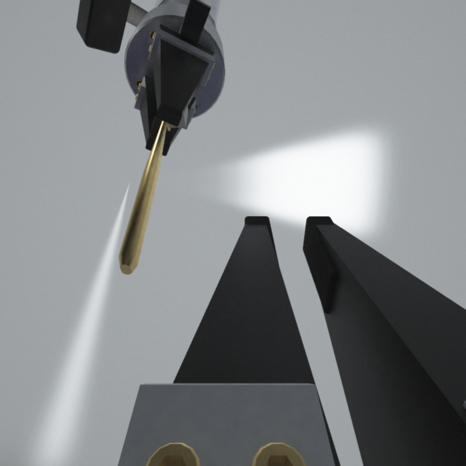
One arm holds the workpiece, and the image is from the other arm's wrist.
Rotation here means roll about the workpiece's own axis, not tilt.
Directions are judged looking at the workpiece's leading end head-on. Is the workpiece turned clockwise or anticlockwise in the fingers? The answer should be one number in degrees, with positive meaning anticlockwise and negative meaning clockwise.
+28
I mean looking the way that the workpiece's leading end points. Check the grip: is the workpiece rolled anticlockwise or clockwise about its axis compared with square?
Clockwise
